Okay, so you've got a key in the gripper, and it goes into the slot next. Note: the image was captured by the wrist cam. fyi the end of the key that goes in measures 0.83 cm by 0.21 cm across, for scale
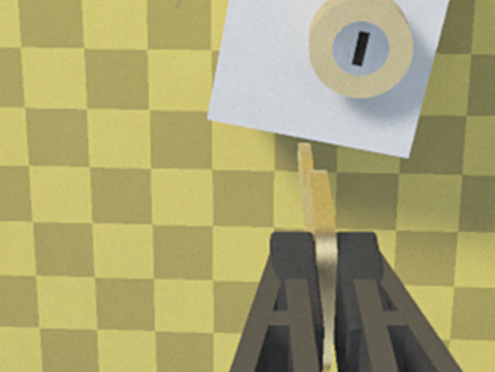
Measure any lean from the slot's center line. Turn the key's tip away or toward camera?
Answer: away
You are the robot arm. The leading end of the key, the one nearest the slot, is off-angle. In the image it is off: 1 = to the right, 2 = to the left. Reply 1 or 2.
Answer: 2
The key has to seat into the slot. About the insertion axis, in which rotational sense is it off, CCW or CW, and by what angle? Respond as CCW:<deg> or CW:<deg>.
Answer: CCW:10.2
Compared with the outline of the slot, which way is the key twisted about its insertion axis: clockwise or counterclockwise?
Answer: It's twisted counterclockwise.
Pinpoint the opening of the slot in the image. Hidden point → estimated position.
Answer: (360, 48)
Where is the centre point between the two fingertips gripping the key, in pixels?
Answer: (321, 273)
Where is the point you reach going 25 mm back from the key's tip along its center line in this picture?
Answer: (311, 212)
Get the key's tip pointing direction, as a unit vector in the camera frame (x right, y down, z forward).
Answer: [0.00, -0.47, 0.88]
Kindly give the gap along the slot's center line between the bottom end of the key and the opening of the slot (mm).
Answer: 68
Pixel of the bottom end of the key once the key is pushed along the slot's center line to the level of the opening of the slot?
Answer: (303, 52)
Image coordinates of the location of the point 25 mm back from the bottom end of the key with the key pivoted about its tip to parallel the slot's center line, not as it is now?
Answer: (303, 198)
